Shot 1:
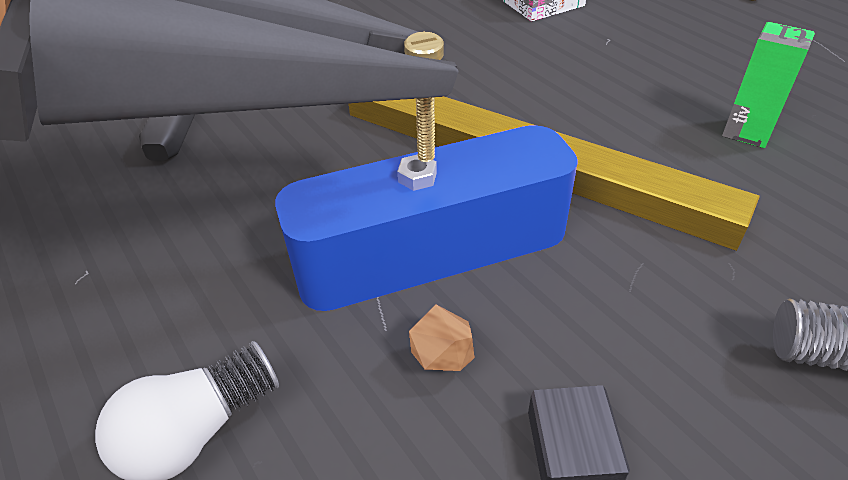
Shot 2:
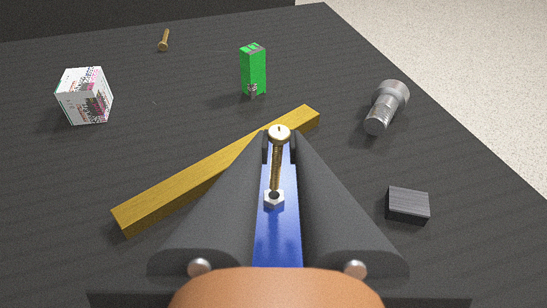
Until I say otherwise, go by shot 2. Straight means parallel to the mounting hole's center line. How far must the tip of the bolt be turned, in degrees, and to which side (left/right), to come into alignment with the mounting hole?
3 degrees, right
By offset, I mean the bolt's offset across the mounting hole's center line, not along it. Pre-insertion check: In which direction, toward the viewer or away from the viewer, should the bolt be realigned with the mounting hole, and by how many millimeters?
Toward the viewer, 3.4 mm
